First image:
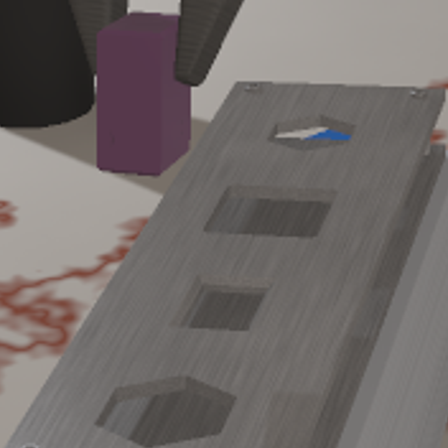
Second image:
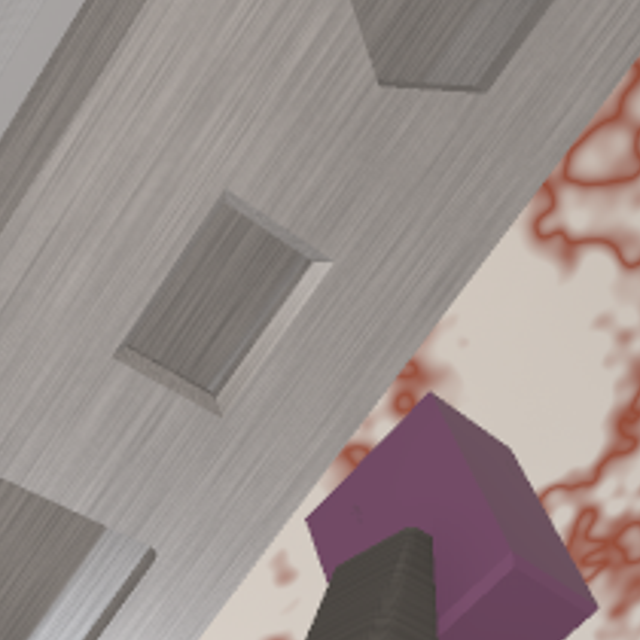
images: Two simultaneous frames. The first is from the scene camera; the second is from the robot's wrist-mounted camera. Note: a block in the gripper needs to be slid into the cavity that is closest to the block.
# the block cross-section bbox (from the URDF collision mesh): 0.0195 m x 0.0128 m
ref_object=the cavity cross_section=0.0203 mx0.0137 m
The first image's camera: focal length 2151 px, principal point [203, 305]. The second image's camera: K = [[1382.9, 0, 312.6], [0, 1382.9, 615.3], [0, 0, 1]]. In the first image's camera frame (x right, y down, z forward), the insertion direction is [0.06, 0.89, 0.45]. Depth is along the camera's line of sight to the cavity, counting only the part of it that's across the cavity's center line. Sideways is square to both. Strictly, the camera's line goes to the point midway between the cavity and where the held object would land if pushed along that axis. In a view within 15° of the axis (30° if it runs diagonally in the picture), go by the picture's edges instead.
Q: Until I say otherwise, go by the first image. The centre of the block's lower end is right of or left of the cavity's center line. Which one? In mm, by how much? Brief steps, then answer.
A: Leading end at [144, 162], cavity at [223, 301]
Gap along the axis ≈ 29.5 mm
Pushed straight in, it lands at [154, 297]
Its miss has a component of 68.0 px left
Scale that way ≈ 4.99 px/mm
Offset = 68.0 / 4.99 = 13.6 mm
Answer: Left, 13.6 mm
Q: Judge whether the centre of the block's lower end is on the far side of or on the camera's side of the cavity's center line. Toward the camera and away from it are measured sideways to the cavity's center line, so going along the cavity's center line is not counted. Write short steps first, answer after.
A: The first image: leading end at [144, 162], cavity at [223, 301]
The second image: leading end at [405, 479], cavity at [224, 309]
Let g be the gap along the axis, d the offset away from the first image's camera, and s the offset to the right in the first image
s ≈ -13.6 mm
In the first image it looks 28.0 mm out along the axis: 0.89 g + 0.45 d + 0.01 s = 28.0
In the second image it looks 4.9 mm across the axis (right is positive): -0.81 d - 0.59 s = 4.9
Solving: g = 29.7 mm, d = 3.9 mm
Answer: Far side
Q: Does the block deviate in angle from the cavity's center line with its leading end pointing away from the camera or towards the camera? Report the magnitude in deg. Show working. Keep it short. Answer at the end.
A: If it were straight, the block would be seen about 67° from end-on
It's seen about 75° from end-on
Its tail end leans 75 - 67 = 8° away from the camera, so its leading end points towards the camera
Answer: Towards, 8 degrees
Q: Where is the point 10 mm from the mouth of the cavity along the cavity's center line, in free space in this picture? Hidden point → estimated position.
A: [220, 256]
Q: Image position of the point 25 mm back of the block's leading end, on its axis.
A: [145, 36]
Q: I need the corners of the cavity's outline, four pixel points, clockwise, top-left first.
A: [202, 277], [267, 281], [245, 327], [177, 323]
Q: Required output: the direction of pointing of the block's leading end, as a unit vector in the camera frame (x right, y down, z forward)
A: [-0.02, 0.95, 0.33]
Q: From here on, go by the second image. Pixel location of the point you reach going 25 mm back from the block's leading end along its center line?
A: [475, 634]
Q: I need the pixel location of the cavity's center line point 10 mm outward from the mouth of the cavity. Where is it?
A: [249, 344]
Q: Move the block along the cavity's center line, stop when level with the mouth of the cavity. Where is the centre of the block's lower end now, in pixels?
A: [312, 363]
